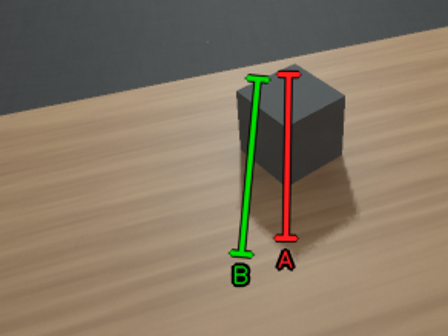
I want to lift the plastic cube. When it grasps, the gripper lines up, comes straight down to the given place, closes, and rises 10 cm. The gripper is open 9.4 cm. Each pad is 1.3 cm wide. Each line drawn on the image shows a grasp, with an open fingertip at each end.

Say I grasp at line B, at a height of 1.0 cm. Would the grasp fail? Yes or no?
Yes
